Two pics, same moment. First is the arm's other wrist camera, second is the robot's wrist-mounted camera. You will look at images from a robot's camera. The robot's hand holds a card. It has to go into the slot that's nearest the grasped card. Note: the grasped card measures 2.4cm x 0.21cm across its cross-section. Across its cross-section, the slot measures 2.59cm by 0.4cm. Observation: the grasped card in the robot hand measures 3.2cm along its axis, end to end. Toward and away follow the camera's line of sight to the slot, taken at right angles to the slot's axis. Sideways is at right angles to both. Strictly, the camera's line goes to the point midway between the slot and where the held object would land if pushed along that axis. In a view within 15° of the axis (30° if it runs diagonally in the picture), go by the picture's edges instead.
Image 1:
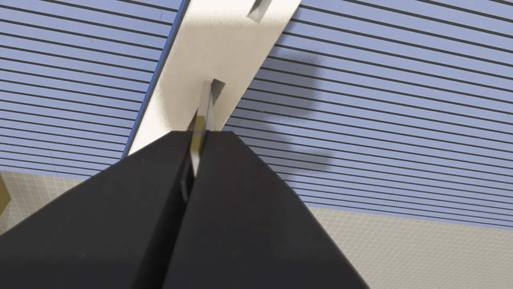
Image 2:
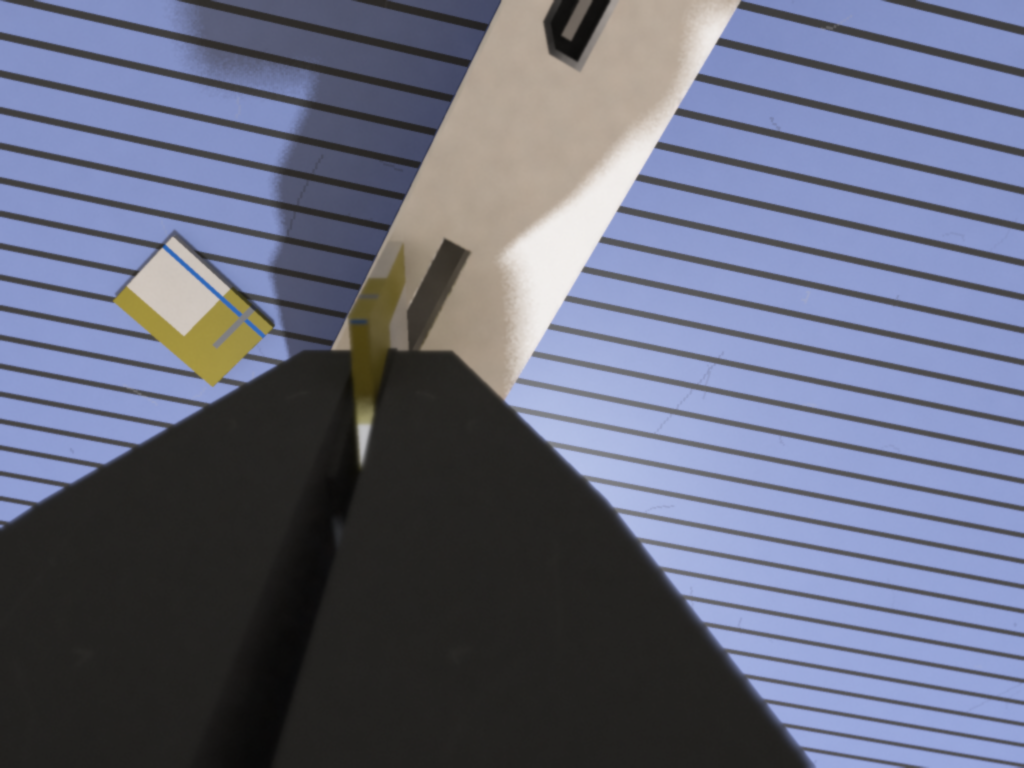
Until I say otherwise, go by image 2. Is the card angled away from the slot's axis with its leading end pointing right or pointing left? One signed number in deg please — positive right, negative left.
-1
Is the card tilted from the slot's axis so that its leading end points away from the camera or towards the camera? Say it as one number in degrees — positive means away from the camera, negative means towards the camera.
0
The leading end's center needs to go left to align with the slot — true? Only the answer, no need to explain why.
No
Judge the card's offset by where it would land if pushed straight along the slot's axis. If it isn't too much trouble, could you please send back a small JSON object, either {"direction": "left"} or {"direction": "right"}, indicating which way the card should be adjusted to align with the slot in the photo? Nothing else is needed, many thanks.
{"direction": "right"}
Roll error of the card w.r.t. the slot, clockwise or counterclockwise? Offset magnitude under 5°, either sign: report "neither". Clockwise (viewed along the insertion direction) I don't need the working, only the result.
Counterclockwise
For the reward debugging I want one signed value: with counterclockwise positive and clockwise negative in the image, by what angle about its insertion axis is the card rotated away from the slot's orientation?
28°
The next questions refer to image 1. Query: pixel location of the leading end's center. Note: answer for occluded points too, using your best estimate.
[210, 110]
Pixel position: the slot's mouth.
[203, 110]
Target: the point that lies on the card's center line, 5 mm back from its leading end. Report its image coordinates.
[208, 120]
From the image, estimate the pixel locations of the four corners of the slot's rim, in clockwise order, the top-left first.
[213, 78], [225, 83], [195, 137], [184, 133]
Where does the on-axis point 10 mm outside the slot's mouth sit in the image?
[200, 129]
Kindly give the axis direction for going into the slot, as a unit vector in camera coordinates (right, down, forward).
[-0.02, -0.69, 0.73]
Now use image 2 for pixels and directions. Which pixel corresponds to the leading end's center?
[400, 325]
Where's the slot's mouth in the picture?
[415, 325]
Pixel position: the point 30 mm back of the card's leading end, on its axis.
[368, 417]
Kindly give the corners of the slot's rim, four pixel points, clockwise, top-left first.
[444, 238], [470, 252], [389, 405], [364, 393]
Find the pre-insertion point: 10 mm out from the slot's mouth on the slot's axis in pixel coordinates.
[407, 350]
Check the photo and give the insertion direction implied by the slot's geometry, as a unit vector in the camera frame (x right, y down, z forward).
[0.00, -0.39, 0.92]
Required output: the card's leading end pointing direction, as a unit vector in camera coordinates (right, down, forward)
[-0.01, -0.40, 0.92]
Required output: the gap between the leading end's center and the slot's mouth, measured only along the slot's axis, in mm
0 mm
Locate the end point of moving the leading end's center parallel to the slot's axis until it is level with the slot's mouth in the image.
[400, 324]
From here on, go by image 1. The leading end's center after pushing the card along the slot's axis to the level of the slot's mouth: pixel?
[210, 110]
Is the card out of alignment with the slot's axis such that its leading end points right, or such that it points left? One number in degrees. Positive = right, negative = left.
1
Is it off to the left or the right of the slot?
right
